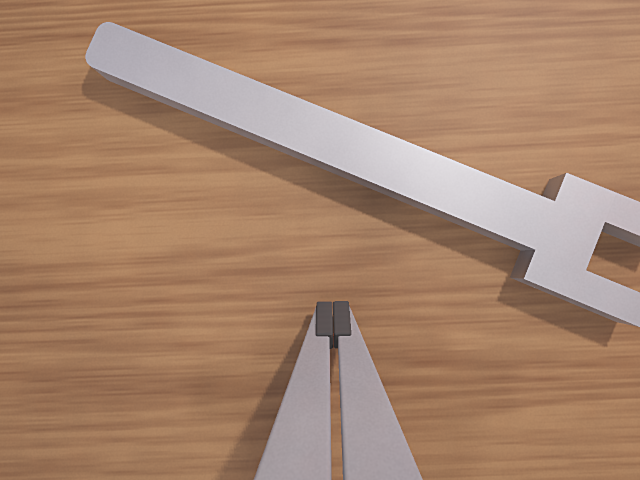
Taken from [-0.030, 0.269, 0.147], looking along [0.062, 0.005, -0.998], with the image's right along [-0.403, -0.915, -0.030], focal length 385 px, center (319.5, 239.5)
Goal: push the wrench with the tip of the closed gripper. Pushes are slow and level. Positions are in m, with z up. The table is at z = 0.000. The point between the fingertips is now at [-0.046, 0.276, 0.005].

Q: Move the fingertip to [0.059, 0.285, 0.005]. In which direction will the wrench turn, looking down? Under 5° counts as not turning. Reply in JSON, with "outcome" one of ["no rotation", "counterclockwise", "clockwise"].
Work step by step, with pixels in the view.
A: The push goes from [332, 308] to [198, 63].
In the view, it goes mostly up.
The center of mass is at [389, 166].
The push's line passes left of the center of mass.
Pushing up, left of the center of mass, turns it clockwise.
Answer: {"outcome": "clockwise"}
